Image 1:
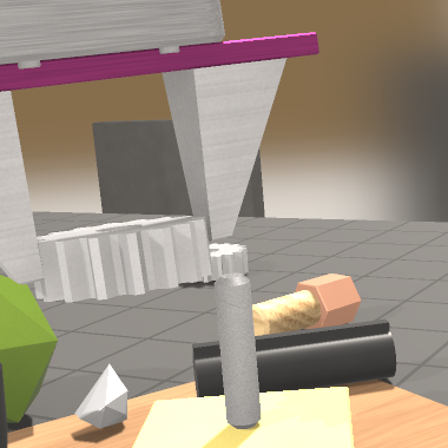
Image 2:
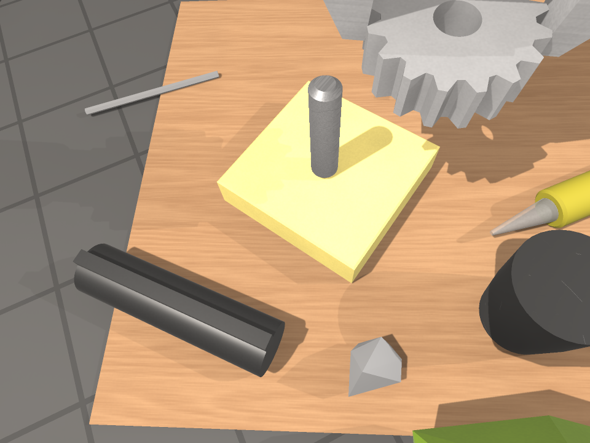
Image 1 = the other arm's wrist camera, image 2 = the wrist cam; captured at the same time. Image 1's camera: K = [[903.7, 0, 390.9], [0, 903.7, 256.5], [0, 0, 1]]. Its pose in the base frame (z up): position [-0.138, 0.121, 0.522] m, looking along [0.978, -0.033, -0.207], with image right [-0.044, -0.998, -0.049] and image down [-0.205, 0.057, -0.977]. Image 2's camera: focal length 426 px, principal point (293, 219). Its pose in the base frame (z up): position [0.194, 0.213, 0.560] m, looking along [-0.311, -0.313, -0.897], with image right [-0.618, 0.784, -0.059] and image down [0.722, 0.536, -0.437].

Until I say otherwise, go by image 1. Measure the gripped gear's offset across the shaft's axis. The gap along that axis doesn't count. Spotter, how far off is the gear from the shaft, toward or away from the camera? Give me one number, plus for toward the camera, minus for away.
+17 mm
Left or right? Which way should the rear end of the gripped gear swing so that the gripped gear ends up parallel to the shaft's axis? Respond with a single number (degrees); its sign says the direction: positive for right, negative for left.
+2.4
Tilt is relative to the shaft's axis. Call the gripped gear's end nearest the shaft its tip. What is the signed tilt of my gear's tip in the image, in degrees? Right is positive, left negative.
2.4°
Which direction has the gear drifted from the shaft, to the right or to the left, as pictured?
It has drifted to the left.
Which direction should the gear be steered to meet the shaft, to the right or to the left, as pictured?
It should be steered to the right.
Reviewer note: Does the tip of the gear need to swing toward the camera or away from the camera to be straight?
The tip needs to swing 4.5° away from the camera.
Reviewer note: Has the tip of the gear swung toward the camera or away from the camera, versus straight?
The tip has swung 4.5° toward the camera.
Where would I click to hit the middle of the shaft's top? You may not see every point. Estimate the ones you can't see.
(231, 275)
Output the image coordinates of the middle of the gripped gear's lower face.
(127, 283)
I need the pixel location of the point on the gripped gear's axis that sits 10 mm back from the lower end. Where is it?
(121, 246)
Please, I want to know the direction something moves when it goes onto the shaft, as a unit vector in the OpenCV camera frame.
[0.05, 0.98, 0.21]
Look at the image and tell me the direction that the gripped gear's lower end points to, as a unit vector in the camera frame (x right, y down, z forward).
[0.11, 0.98, 0.14]
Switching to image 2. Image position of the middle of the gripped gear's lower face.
(441, 60)
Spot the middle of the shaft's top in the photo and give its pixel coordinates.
(325, 83)
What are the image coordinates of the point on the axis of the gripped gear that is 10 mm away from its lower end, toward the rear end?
(451, 33)
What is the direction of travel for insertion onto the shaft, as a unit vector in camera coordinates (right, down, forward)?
[0.06, 0.44, 0.90]
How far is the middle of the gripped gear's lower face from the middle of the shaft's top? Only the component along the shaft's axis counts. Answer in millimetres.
4 mm
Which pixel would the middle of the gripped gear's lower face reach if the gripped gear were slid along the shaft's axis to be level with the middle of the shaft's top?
(437, 71)
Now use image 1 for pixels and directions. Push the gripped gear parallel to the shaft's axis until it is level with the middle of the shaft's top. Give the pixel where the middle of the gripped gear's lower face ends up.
(129, 299)
